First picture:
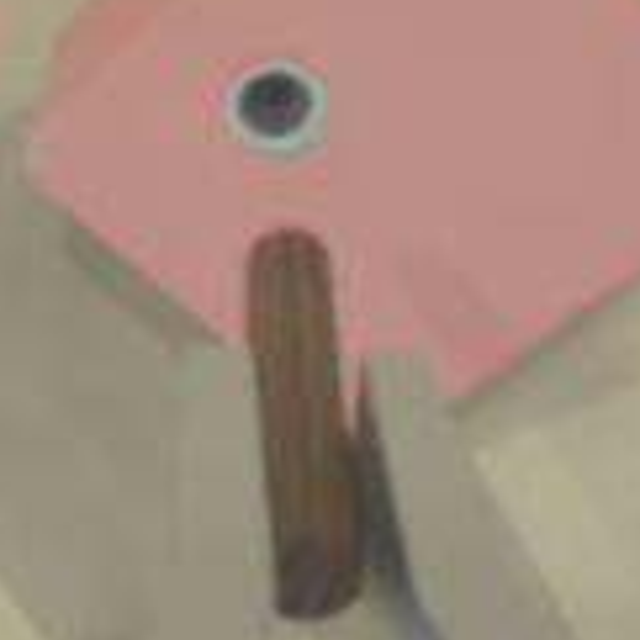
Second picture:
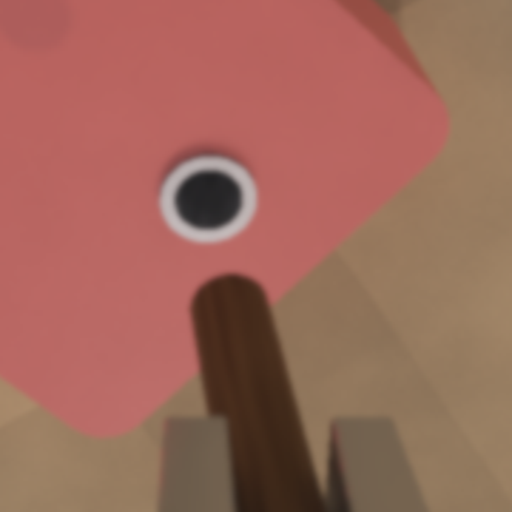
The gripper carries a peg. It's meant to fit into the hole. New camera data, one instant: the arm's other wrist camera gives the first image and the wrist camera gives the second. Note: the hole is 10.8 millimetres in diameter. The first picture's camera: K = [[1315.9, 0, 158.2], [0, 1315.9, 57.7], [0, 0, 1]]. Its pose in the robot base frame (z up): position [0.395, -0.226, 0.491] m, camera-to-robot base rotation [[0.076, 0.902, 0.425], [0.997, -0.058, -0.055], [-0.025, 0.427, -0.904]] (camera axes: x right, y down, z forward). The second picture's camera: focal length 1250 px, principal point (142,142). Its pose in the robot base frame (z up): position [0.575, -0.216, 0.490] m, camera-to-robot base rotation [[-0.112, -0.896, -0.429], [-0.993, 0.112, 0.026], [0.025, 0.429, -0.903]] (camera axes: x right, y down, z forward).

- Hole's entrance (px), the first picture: (274,105)
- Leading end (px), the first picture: (288,262)
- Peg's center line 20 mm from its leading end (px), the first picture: (293,367)
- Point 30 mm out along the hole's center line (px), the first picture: (287,215)
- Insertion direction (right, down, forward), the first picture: [0.02, -0.43, 0.90]
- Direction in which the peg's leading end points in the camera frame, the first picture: [0.06, -0.42, 0.90]
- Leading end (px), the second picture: (229,307)
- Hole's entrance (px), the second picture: (208,200)
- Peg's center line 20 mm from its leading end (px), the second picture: (251,404)
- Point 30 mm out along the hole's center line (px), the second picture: (225,307)
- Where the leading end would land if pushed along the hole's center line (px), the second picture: (209,180)
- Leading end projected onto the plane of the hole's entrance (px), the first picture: (272,125)
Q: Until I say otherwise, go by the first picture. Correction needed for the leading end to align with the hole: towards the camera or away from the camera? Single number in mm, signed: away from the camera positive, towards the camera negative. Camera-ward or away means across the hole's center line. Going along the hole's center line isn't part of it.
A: -3.4
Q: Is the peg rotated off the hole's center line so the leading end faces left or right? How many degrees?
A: Right, 2°
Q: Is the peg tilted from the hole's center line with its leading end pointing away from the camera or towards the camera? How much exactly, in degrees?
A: 0°
